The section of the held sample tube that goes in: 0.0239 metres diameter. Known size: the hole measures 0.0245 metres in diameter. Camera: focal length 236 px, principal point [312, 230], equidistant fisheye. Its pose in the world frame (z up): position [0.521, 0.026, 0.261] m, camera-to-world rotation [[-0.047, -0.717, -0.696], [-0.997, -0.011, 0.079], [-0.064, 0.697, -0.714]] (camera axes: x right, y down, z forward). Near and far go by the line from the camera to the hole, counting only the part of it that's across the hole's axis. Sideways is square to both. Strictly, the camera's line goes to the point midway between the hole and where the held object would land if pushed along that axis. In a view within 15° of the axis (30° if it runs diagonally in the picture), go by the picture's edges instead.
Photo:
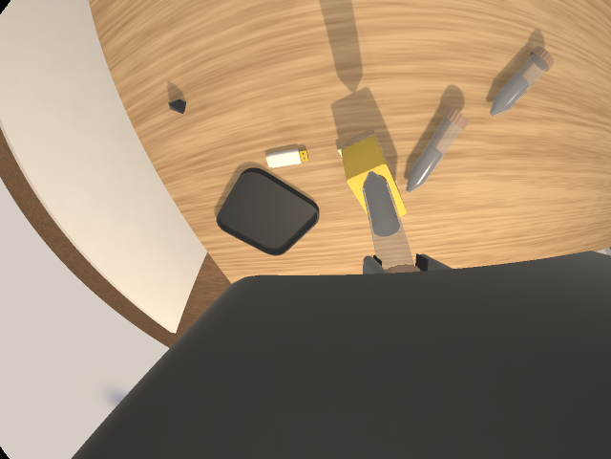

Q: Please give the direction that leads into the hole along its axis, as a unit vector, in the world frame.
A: [0.11, 0.06, -0.99]
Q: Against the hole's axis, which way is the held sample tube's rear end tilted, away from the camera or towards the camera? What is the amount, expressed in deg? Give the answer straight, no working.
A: 0°
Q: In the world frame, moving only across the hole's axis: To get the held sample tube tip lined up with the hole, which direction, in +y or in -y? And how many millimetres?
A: 7.0 mm -y
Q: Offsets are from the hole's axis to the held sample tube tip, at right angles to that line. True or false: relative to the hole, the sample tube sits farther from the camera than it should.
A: False
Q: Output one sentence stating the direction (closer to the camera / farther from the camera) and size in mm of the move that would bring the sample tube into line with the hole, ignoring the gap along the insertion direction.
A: Move it 18.5 mm farther from the camera.
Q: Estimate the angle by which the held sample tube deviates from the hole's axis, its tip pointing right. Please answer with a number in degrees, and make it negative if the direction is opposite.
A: 0
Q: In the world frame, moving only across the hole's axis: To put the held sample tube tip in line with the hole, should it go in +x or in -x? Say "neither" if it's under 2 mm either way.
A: -x
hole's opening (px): [375, 184]
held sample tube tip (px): [371, 173]
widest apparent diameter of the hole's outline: 24 px
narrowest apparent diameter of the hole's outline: 18 px
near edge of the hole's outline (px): [372, 175]
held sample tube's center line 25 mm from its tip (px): [376, 190]
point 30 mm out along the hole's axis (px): [381, 205]
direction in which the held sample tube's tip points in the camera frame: [0.00, -0.77, 0.64]
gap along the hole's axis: 5.0 mm
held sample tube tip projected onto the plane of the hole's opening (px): [370, 170]
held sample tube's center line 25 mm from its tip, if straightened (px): [376, 190]
